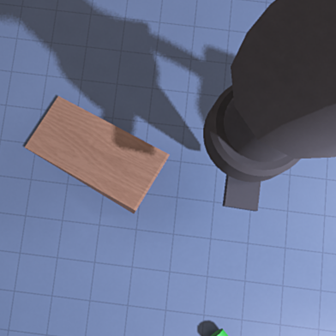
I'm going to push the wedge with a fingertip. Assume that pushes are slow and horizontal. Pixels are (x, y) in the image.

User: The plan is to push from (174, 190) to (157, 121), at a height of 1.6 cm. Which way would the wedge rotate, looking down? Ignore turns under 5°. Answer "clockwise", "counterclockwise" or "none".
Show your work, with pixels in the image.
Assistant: In the image, it goes mostly up.
The center of mass is at (109, 160).
The push's line passes right of the center of mass.
Pushing up, right of the center of mass, turns it counterclockwise.
Answer: counterclockwise
